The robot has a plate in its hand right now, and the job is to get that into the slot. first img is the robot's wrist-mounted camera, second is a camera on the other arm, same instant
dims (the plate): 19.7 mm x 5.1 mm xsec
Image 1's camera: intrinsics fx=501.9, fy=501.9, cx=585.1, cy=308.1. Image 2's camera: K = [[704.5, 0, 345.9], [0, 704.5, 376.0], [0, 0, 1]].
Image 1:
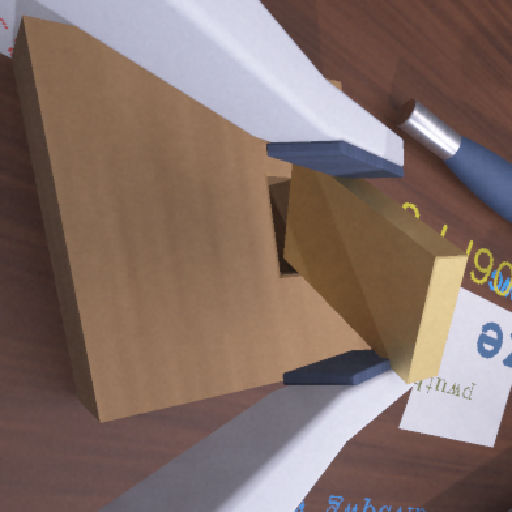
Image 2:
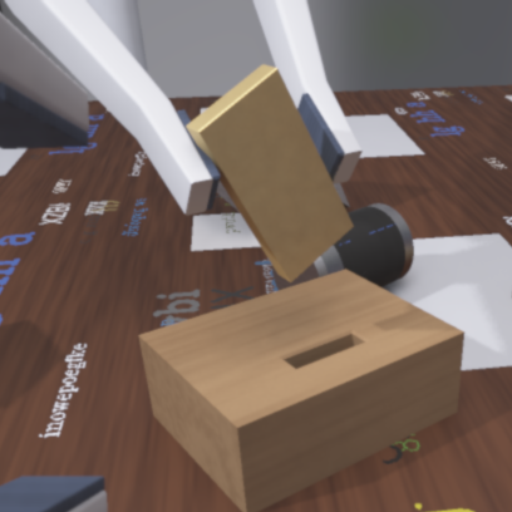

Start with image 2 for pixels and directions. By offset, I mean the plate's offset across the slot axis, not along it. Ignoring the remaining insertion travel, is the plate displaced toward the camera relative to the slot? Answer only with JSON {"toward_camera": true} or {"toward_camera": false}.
{"toward_camera": false}
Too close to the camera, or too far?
Too far.
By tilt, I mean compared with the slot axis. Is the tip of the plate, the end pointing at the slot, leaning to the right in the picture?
Yes
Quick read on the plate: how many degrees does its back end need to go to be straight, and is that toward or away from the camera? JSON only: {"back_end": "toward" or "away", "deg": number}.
{"back_end": "away", "deg": 17}
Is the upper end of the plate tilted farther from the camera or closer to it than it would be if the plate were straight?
closer
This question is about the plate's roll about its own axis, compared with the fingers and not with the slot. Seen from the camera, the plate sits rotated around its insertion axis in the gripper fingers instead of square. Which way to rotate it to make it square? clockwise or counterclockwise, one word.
clockwise
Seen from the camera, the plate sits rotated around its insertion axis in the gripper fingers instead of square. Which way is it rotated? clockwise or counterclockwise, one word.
counterclockwise
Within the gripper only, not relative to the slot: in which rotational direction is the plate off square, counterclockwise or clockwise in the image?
Counterclockwise
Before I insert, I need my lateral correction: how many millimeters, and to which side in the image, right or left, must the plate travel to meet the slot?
1 mm, right
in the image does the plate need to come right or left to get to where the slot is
right
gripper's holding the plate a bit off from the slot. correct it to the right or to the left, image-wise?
to the right
